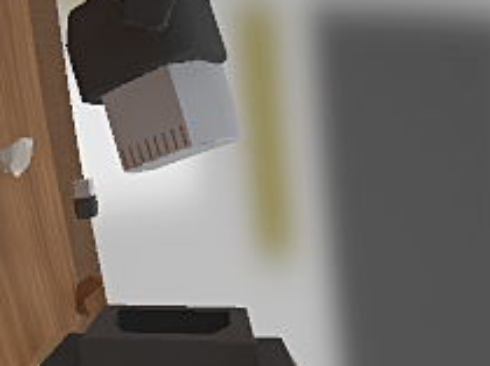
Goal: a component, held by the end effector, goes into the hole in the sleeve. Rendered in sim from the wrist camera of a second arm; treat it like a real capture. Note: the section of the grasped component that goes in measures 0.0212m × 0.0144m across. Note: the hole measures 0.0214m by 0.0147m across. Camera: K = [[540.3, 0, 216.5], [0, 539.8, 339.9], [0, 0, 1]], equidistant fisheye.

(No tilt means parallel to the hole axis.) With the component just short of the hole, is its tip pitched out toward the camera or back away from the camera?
Out toward the camera

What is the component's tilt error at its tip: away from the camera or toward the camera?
The tip is off by 5° toward the camera.

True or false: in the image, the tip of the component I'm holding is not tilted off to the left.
True

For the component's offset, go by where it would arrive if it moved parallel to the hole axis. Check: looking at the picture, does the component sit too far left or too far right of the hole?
Too far right

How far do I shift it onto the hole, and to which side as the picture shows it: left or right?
0.8 mm to the left

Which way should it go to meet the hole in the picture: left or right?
Left

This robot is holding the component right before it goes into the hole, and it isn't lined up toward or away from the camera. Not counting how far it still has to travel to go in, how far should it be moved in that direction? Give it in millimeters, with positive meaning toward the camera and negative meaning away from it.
+6.7 mm

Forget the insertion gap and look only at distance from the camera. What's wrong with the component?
Too far from the camera.
